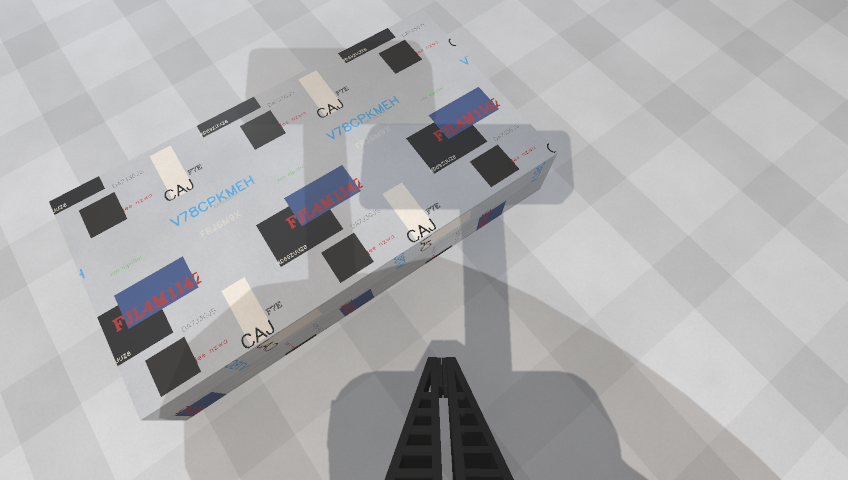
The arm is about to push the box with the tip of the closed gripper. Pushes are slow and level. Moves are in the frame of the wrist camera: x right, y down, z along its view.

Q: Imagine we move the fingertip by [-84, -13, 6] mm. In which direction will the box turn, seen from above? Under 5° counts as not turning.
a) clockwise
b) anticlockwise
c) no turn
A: a

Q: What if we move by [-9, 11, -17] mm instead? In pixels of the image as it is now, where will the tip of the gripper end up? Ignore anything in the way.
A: [412, 415]

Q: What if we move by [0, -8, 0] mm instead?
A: [441, 338]

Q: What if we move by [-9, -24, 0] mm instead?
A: [416, 291]
